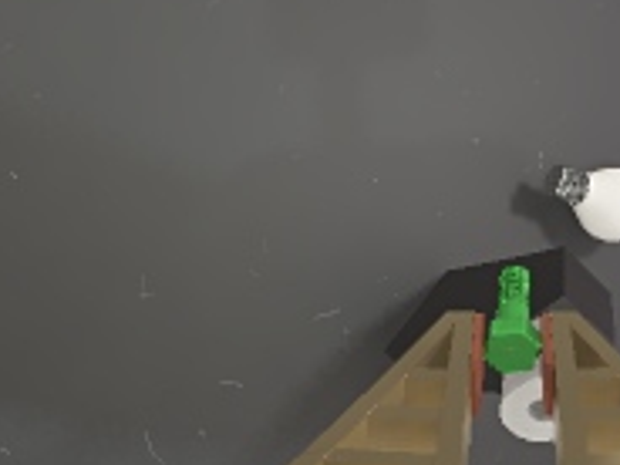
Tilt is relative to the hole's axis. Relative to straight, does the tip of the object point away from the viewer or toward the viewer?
away

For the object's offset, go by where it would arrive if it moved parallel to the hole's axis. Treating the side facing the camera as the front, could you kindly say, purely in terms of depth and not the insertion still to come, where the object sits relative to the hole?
In front of it

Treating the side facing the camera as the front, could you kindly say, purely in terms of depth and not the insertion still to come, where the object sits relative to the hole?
In front of it

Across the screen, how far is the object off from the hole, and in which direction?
7.8 mm to the left

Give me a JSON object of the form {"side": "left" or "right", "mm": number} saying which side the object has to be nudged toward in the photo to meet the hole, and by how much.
{"side": "right", "mm": 7.8}

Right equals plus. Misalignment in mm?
-7.8 mm
